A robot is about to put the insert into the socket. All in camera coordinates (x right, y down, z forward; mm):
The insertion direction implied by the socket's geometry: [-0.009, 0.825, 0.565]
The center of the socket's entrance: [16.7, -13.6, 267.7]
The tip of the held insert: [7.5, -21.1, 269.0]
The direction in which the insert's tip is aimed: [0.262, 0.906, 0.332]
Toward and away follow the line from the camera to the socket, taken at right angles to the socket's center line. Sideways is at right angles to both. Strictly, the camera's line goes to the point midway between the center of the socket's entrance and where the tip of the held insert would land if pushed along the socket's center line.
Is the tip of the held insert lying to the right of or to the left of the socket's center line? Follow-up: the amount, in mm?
9 mm left
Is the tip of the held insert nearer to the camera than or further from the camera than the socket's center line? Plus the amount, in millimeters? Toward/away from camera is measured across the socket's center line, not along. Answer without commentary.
5 mm further
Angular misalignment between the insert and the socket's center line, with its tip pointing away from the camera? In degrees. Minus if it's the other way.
-13.4
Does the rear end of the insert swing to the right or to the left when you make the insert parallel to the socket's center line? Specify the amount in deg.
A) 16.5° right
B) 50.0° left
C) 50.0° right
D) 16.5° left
A
